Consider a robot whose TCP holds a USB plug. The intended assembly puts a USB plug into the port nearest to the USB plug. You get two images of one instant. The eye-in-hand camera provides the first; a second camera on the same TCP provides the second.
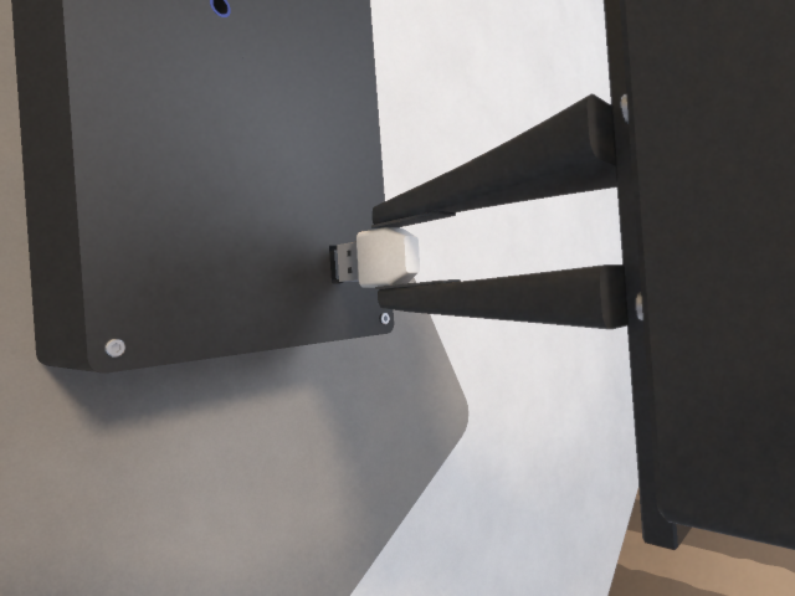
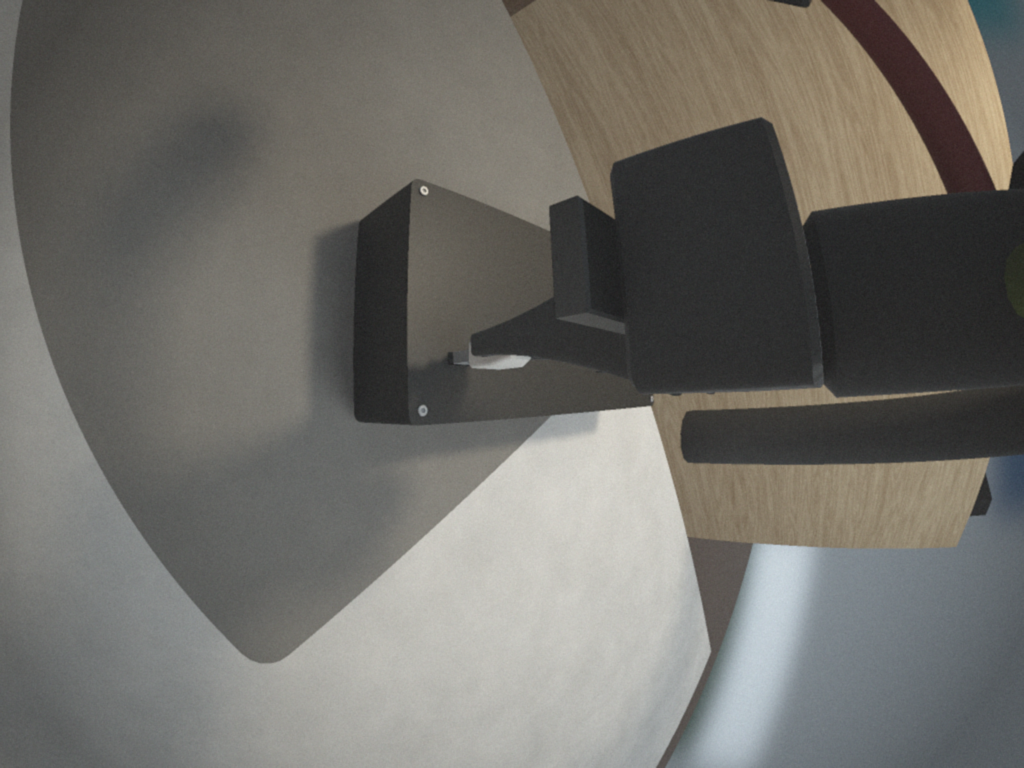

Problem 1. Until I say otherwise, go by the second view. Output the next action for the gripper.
It's lined up and straight, so guide it straight in.
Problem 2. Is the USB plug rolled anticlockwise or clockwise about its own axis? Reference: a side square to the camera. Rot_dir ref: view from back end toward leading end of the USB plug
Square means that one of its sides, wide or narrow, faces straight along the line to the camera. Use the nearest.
clockwise
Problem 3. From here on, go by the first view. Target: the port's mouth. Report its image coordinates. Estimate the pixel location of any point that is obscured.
(336, 264)
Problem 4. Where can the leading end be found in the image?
(342, 263)
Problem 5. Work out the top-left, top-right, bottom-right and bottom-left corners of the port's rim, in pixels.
(328, 244), (340, 245), (343, 283), (331, 283)
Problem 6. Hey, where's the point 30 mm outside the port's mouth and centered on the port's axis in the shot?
(404, 253)
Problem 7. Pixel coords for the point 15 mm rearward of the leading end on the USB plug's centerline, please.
(375, 259)
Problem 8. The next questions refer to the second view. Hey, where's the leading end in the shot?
(464, 358)
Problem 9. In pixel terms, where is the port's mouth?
(460, 359)
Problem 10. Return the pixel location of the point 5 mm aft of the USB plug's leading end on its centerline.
(473, 357)
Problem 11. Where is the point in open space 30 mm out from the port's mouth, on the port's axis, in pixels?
(515, 351)
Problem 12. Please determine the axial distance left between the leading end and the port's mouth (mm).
3.0
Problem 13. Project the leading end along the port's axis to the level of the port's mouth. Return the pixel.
(459, 359)
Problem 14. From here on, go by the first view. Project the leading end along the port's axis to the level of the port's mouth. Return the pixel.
(336, 264)
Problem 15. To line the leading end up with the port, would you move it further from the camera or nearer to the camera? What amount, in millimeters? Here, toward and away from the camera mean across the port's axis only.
0.2 mm nearer
